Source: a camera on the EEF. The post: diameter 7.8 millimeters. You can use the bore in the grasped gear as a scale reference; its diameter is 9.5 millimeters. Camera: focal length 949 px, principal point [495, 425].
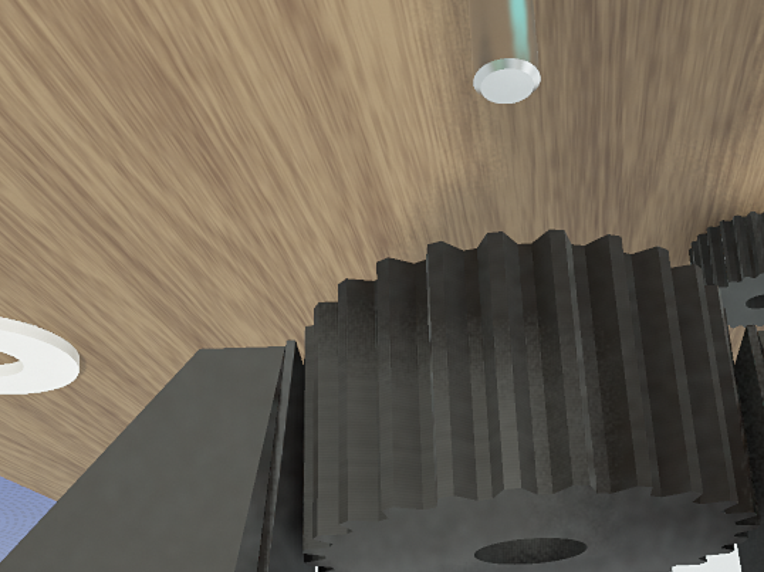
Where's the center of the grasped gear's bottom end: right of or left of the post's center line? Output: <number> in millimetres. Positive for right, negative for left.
-1.2

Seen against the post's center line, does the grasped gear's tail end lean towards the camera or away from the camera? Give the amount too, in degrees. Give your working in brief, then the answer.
If it were straight, the grasped gear would be seen about 67° from end-on
It's seen about 65° from end-on
Its tail end leans 67 - 65 = 2° towards the camera, so its leading end points away from the camera
Answer: Towards, 2°

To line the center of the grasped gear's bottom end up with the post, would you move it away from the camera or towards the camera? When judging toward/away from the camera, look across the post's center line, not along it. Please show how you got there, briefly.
Leading end at [514, 342], post at [507, 86]
Gap along the axis ≈ 37.7 mm
Pushed straight on, it lands at [490, 5]
Its miss has a component of 81.9 px towards the camera
Scale that way ≈ 6.31 px/mm
Offset = 81.9 / 6.31 = 13.0 mm
Answer: Away
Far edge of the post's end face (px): [508, 103]
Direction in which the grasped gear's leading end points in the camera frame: [-0.06, -0.93, 0.35]
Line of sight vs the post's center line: 52°
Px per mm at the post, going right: 8.6
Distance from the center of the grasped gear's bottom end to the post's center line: 13.0 mm
